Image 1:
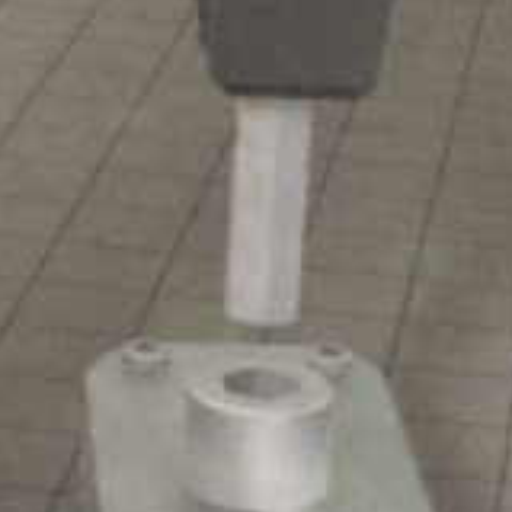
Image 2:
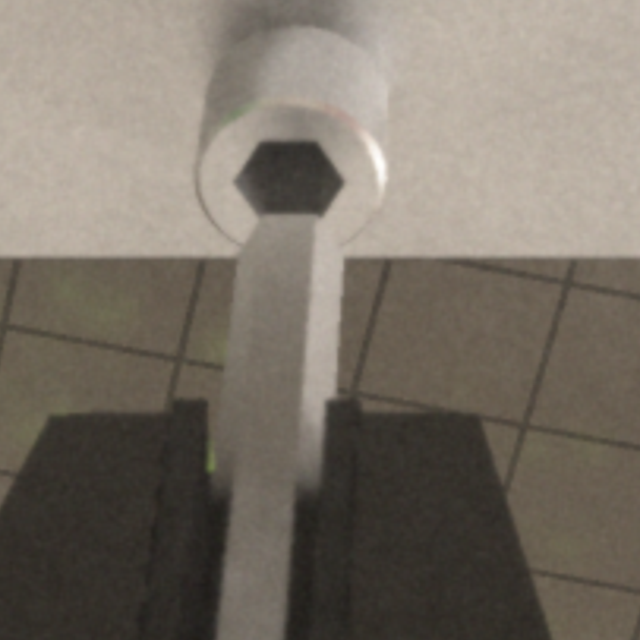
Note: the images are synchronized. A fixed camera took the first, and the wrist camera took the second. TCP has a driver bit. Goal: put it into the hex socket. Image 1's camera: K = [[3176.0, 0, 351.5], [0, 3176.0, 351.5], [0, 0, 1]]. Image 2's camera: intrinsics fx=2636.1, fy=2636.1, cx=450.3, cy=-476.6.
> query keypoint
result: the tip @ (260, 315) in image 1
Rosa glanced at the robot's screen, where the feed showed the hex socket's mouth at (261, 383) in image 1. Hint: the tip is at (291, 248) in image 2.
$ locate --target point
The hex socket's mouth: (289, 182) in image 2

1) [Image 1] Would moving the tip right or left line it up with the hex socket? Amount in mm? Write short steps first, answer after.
Tip at (260, 315), hex socket at (261, 383)
Gap along the axis ≈ 6.2 mm
Pushed straight in, it lands at (255, 385)
Its miss has a component of 5.4 px left
Scale that way ≈ 12.23 px/mm
Offset = 5.4 / 12.23 = 0.4 mm
Final answer: Right, 0.4 mm
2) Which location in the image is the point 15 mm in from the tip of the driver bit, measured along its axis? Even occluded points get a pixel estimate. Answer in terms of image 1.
(272, 138)
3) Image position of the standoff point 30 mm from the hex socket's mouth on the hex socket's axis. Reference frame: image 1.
(285, 30)
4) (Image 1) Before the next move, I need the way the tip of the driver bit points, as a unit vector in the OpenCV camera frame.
[-0.07, 0.93, 0.36]
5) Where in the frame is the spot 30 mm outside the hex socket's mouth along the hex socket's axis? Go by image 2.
(256, 516)
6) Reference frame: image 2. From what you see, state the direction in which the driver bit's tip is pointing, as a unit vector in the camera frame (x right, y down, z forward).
[0.00, -0.35, 0.94]
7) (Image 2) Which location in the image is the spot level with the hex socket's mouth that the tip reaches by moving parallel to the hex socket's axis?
(297, 188)
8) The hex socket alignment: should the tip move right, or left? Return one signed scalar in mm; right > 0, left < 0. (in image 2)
-0.5
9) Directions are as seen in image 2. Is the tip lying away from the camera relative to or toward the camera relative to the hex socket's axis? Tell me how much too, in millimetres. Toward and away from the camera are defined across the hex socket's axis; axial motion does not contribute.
Away, 0.4 mm
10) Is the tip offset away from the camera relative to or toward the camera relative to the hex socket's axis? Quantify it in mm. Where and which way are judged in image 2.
Away, 0.4 mm
